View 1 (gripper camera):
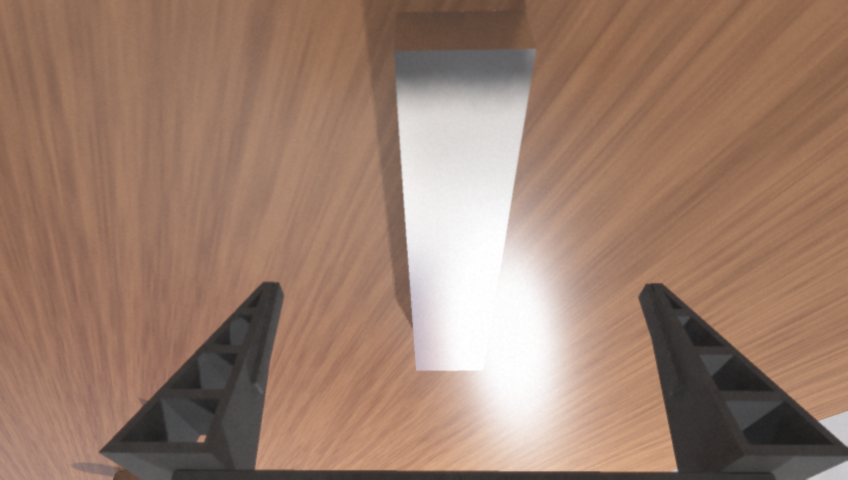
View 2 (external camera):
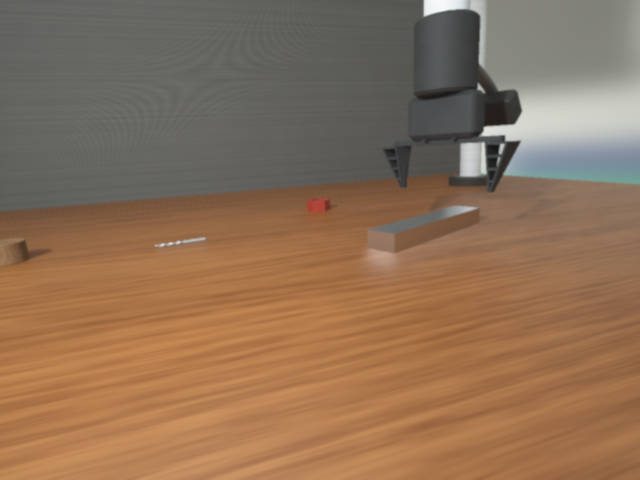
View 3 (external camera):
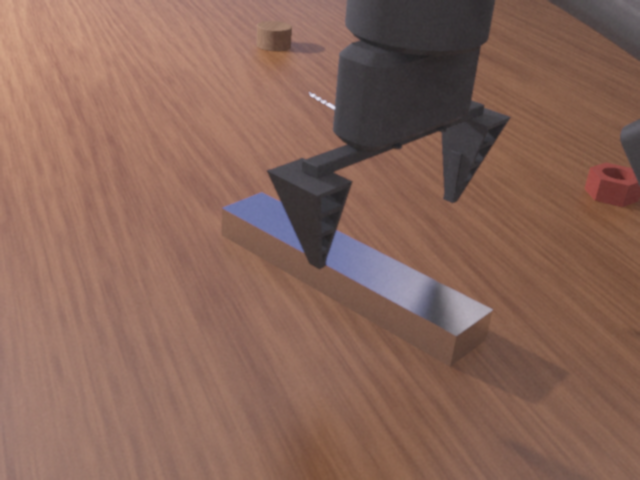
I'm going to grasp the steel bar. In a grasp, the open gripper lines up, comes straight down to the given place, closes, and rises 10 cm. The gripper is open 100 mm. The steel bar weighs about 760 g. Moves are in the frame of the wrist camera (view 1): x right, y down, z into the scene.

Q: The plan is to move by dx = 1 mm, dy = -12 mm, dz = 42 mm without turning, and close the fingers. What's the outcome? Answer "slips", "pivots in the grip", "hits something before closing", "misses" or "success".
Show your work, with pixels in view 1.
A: Open fingertips: [317, 244] and [592, 245]
Their height above the table: 9 mm
Way in: clear.
The fingers overlap it by 9 mm from their tips.
Width at the pads: 31 mm
Once gripped, the pads press on it head-on.
Weight: about 760 g
Center of mass: [453, 247], 1 mm horizontally from the middle of where it's gripped
The pads can hold that.
Answer: success

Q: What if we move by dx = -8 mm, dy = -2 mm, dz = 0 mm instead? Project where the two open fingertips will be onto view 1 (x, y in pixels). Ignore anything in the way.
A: [251, 280] and [610, 281]

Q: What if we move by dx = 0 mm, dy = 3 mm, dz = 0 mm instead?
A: [282, 298] and [641, 300]

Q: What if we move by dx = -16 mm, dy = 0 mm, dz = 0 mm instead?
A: [223, 288] and [581, 289]
